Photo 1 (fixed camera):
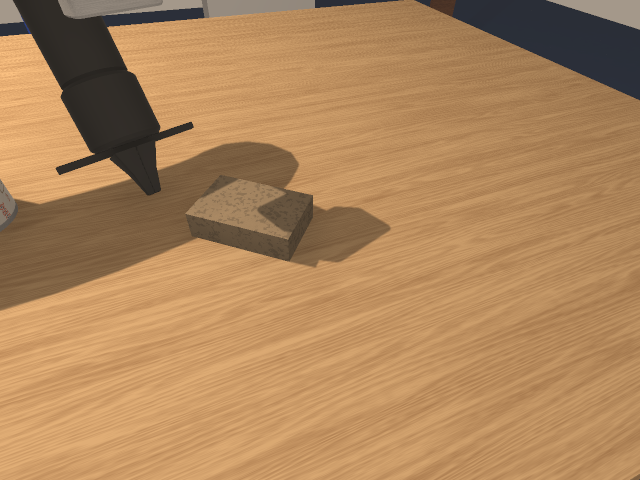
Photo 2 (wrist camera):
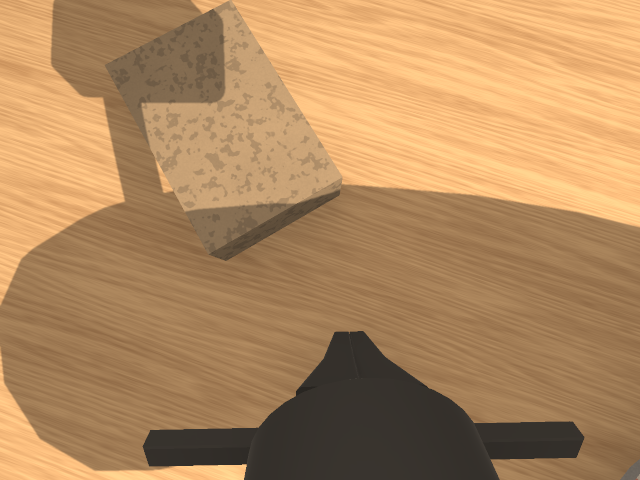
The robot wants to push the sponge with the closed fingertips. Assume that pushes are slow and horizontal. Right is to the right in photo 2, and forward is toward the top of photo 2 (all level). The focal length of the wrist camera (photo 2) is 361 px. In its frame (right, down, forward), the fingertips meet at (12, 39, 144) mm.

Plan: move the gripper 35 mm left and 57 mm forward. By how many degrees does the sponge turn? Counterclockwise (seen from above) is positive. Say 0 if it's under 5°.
0
